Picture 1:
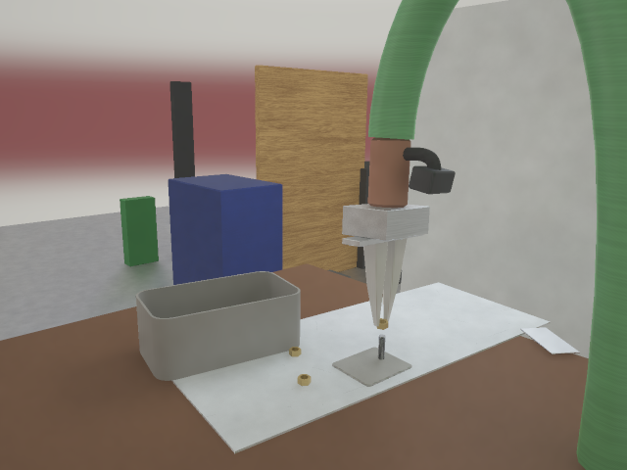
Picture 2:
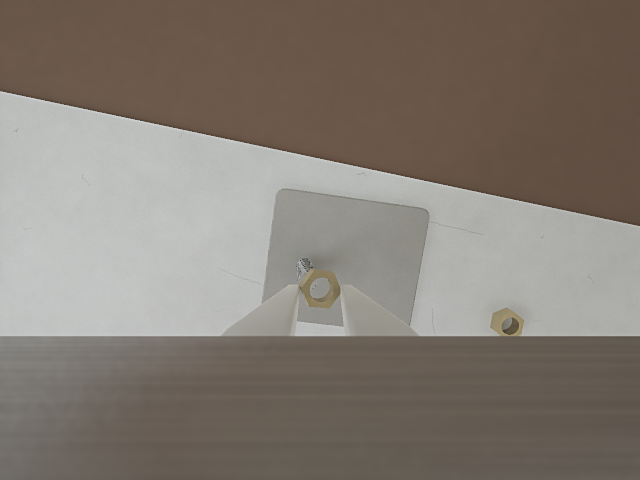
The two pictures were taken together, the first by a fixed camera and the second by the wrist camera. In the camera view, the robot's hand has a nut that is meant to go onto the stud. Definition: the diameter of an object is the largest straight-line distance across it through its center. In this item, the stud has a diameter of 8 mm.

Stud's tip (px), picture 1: [382, 335]
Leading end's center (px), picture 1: [381, 326]
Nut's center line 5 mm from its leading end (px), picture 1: [382, 322]
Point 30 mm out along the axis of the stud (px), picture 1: [383, 311]
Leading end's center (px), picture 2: [318, 286]
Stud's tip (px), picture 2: [307, 281]
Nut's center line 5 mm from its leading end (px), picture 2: [320, 289]
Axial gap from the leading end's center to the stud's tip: 12.6 mm
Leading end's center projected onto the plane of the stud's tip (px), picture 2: [315, 278]
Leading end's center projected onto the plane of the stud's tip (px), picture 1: [381, 336]
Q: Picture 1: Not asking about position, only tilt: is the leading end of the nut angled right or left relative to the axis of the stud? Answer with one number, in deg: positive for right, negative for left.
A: 0
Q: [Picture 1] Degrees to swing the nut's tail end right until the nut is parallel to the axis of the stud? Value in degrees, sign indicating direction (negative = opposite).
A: 0
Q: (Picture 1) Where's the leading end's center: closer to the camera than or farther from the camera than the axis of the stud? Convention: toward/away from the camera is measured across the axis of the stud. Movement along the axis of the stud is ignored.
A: Closer
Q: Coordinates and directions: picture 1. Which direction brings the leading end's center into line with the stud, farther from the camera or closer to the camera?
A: Farther
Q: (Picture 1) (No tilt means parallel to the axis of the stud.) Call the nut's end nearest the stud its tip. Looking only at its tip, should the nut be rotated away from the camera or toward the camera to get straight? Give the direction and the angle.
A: Toward the camera, 9°
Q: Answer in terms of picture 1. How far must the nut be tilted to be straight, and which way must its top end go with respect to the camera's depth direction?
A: 9 degrees, top end away from the camera
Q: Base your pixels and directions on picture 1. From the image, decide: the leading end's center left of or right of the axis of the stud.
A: Left
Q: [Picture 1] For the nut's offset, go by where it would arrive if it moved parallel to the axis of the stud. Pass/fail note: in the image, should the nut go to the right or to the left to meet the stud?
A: To the right
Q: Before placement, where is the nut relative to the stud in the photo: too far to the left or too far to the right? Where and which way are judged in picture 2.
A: It's too far to the right.
